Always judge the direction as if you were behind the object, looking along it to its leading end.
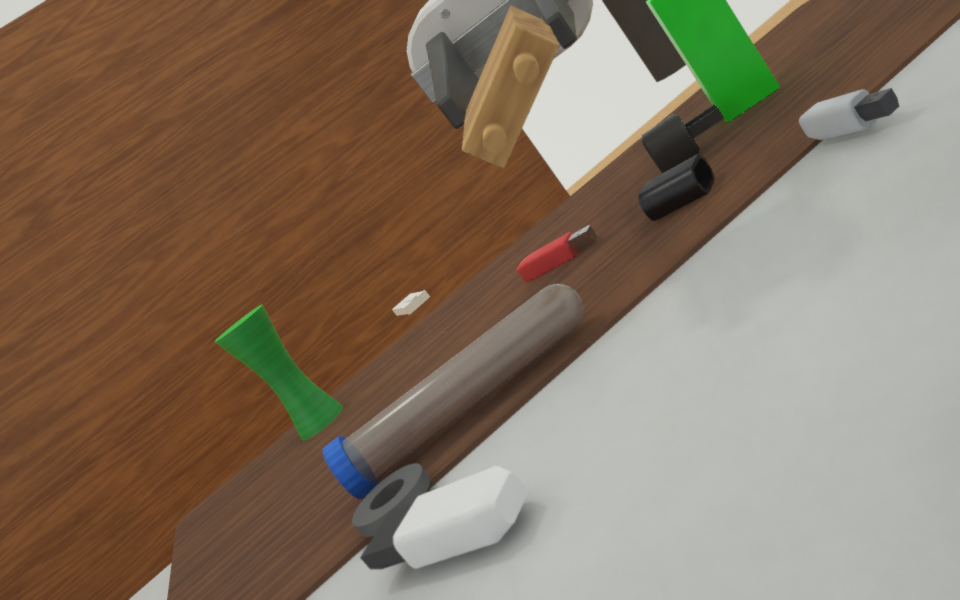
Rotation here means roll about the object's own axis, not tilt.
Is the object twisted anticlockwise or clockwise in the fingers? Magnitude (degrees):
Clockwise, 30°
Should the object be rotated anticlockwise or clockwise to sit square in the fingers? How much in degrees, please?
Anticlockwise, 30°
